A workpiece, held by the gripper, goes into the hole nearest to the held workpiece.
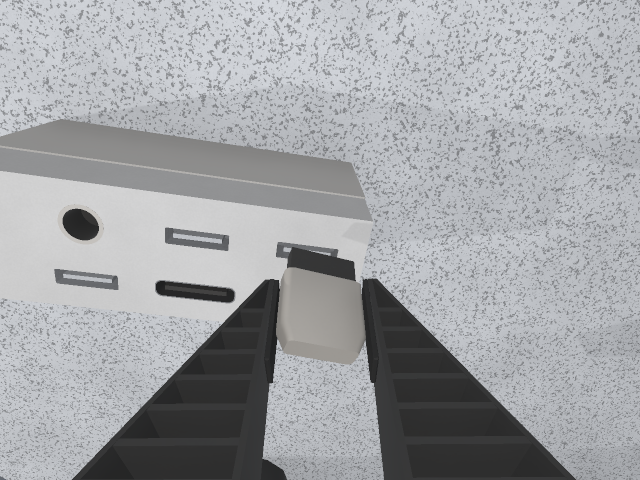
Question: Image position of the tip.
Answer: [321, 259]
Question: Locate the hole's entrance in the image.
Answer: [307, 253]
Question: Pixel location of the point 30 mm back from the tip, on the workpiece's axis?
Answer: [321, 326]
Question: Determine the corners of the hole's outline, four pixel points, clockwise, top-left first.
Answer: [277, 241], [338, 249], [335, 264], [275, 257]
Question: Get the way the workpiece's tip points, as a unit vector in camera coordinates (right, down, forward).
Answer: [0.00, -0.68, 0.73]
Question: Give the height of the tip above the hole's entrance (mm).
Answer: 14 mm
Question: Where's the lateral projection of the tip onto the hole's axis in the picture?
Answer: [307, 269]
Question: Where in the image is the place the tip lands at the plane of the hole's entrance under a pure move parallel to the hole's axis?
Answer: [319, 243]
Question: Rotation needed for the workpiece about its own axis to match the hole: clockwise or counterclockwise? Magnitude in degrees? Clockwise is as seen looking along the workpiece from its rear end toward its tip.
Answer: Counterclockwise, 9°
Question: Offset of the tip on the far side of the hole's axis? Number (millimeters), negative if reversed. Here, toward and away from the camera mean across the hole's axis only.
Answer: -4
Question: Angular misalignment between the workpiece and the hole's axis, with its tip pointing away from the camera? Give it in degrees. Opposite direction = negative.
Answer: -17
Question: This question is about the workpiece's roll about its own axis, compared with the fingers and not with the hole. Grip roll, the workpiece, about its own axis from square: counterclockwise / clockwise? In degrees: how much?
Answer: Clockwise, 19°
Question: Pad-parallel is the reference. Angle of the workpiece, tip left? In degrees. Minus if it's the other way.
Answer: 0
